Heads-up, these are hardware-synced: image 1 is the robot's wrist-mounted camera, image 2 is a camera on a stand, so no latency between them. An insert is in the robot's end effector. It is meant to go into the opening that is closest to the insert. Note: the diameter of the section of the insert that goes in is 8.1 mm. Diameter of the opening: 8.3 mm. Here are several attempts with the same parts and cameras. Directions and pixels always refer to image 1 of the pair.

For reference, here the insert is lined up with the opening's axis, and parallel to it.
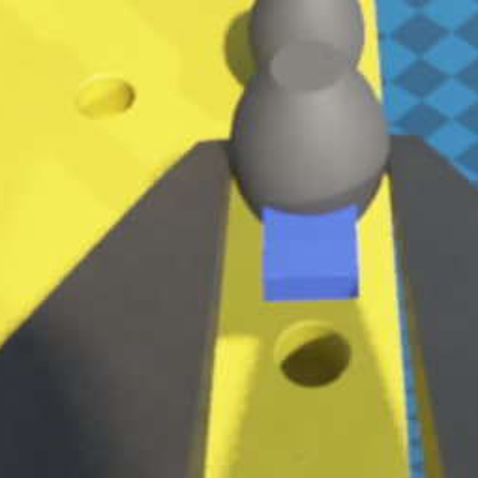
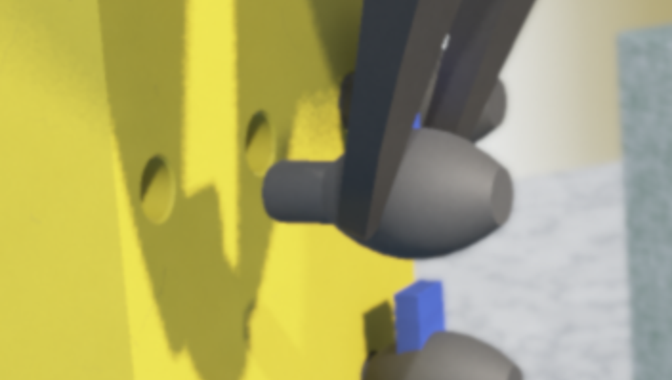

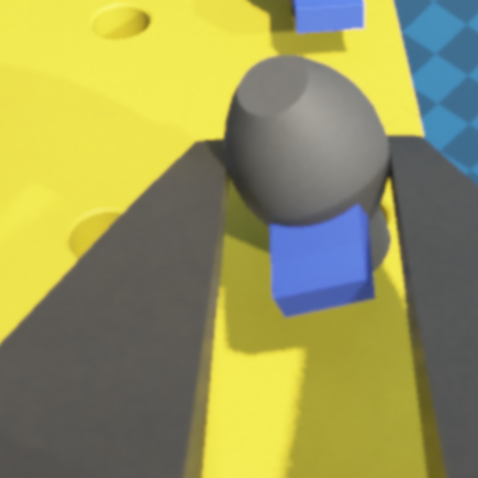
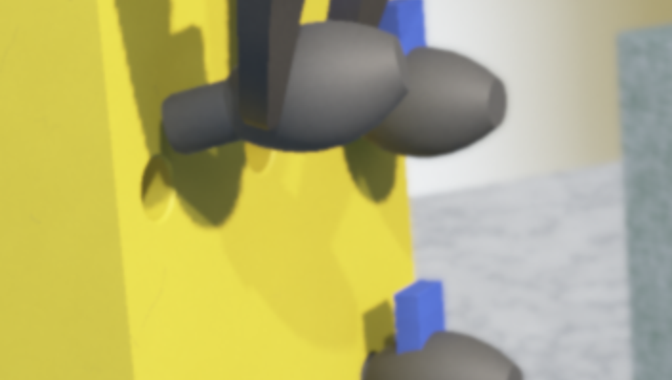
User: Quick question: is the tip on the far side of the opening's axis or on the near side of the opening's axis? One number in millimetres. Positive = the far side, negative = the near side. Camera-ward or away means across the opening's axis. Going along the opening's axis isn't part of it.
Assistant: -8.2
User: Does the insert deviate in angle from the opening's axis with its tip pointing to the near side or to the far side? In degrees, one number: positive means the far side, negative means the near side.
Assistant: 14
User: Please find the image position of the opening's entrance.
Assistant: (353, 214)
